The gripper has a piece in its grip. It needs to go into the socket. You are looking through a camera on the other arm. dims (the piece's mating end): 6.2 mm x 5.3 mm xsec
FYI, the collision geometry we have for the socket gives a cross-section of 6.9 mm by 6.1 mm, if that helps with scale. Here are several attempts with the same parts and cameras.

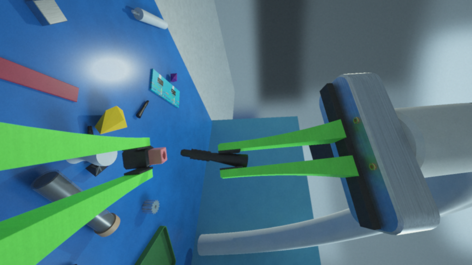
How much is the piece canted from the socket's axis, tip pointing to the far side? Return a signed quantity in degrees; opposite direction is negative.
-5

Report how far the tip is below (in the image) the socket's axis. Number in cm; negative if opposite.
-0.08
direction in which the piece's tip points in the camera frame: [-0.97, -0.17, -0.16]

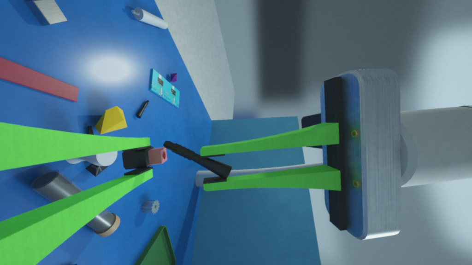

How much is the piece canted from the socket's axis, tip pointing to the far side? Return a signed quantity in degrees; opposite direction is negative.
-4

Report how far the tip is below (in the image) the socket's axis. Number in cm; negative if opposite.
-0.82
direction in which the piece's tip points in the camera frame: [-0.89, -0.45, -0.11]

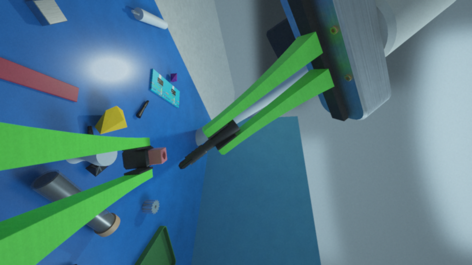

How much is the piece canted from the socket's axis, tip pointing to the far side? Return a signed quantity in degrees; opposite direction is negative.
5

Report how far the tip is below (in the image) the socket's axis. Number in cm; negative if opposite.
0.93
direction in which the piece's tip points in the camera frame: [-0.79, 0.61, -0.07]

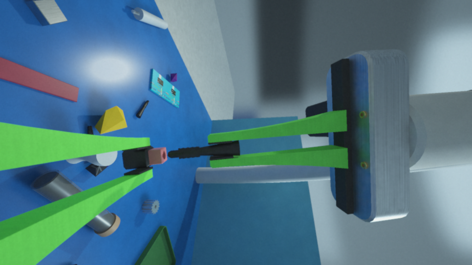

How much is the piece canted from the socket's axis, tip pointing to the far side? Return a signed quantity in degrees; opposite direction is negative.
0

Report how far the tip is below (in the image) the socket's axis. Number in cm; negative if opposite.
0.00
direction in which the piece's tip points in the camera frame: [-0.99, 0.09, -0.10]

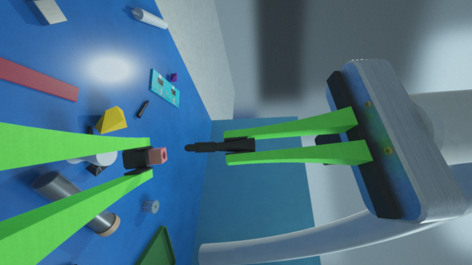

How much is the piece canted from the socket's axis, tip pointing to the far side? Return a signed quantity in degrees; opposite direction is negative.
6

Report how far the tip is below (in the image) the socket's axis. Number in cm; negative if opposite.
-0.35
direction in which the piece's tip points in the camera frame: [-1.00, 0.04, 0.00]

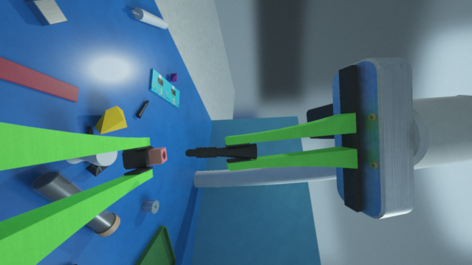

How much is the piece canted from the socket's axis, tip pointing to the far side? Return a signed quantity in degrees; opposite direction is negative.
1

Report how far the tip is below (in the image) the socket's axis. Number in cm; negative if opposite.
0.00
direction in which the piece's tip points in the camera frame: [-1.00, 0.02, -0.07]

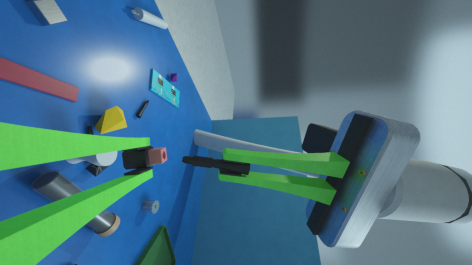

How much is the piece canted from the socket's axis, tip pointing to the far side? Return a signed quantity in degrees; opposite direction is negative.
-9

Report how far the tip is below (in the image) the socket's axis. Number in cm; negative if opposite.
0.40
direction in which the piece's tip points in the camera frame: [-0.96, -0.17, -0.22]

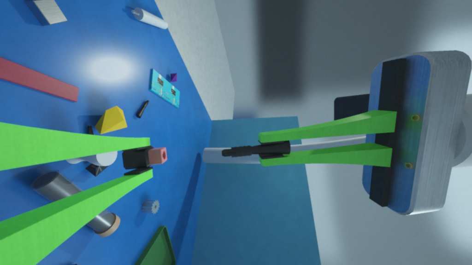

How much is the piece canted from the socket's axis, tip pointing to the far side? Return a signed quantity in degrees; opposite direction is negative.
0

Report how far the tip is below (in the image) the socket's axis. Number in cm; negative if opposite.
0.26
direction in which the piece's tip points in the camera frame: [-0.99, 0.09, -0.10]
